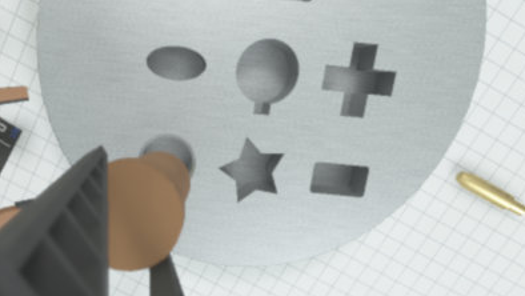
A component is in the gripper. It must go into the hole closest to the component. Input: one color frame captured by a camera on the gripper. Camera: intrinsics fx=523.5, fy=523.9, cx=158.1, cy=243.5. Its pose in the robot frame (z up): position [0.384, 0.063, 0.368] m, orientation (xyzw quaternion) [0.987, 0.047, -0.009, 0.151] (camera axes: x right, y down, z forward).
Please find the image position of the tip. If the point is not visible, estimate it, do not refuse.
[159, 182]
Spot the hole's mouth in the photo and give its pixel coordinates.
[166, 163]
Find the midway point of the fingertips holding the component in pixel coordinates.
[129, 204]
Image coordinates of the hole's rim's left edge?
[140, 163]
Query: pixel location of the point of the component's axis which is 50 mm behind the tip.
[146, 196]
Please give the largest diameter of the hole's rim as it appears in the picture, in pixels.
52 px
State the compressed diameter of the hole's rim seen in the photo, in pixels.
51 px
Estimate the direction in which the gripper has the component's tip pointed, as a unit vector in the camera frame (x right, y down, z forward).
[0.11, -0.22, 0.97]
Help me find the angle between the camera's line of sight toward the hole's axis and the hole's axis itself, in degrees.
9 degrees
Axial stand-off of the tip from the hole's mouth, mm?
Can't tell exactly from nearly end-on: about 52 to 87 mm. A side view would settle it.
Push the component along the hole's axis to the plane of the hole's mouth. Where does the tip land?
[162, 161]
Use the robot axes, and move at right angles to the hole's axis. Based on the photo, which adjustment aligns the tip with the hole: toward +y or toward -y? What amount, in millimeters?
-y, 0.6 mm
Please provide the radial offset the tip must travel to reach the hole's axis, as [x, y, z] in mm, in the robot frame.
[2.4, -0.6, 0.0]
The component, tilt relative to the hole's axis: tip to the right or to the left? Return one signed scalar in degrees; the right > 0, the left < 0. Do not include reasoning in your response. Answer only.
4
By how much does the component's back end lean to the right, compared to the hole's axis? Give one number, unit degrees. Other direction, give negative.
-4
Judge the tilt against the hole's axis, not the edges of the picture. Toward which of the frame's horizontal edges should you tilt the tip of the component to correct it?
Toward the top edge
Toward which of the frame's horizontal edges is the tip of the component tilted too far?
Toward the bottom edge
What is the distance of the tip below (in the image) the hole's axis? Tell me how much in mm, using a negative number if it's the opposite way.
-0.9
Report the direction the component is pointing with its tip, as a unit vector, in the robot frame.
[0.08, -0.07, -0.99]
